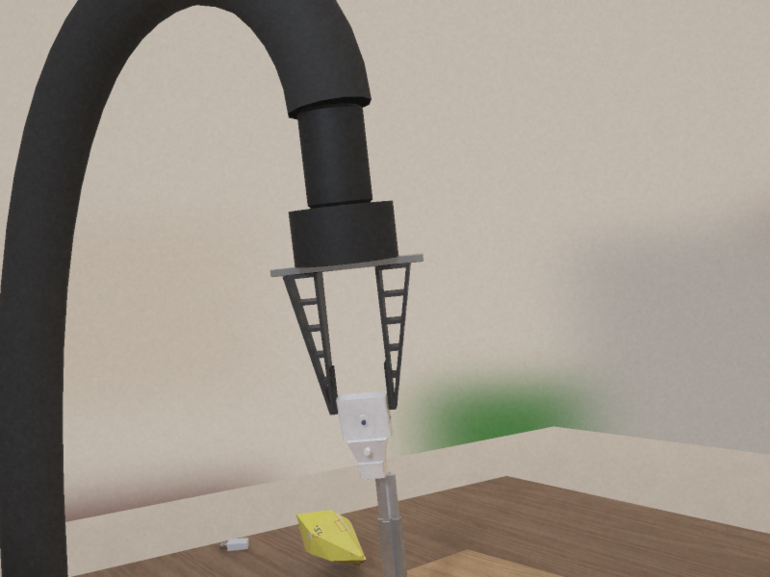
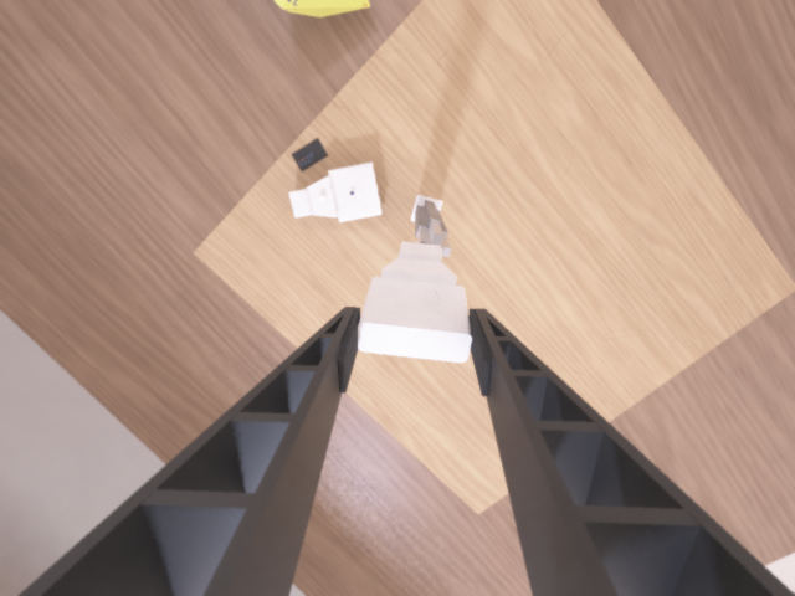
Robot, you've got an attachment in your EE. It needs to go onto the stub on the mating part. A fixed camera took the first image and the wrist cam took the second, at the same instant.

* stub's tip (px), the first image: [385, 474]
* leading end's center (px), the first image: [374, 473]
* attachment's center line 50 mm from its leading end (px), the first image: [365, 417]
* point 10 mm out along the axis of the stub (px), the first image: [383, 462]
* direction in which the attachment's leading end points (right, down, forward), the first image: [0.15, 0.96, 0.23]
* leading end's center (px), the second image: [419, 261]
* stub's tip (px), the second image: [434, 249]
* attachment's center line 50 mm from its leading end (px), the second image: [415, 314]
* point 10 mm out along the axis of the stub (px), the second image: [435, 254]
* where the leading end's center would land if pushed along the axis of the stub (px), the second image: [419, 259]
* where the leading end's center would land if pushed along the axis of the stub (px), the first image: [375, 477]
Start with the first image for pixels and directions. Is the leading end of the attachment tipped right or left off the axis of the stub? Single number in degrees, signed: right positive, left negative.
3
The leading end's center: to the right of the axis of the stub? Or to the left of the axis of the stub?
left
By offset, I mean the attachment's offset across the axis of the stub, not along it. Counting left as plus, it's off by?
8.6 mm
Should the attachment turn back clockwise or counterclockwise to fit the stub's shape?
clockwise
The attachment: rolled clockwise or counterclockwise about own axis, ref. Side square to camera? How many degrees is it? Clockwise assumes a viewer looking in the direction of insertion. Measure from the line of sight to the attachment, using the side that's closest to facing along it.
clockwise, 13°
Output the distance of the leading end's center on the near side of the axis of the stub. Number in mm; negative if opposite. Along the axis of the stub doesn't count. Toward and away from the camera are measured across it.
4.7
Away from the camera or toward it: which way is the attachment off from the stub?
toward
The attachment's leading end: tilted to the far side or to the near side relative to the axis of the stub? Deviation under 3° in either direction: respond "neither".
far side
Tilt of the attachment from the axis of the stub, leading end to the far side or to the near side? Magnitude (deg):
far side, 10°
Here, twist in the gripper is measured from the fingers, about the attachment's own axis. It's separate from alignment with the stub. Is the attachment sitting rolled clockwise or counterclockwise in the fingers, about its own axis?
clockwise
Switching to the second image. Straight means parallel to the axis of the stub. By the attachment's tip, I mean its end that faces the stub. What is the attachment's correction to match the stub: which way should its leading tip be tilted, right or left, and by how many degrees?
Left, 2 degrees
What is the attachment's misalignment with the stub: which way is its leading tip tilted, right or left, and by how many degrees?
Right, 2 degrees
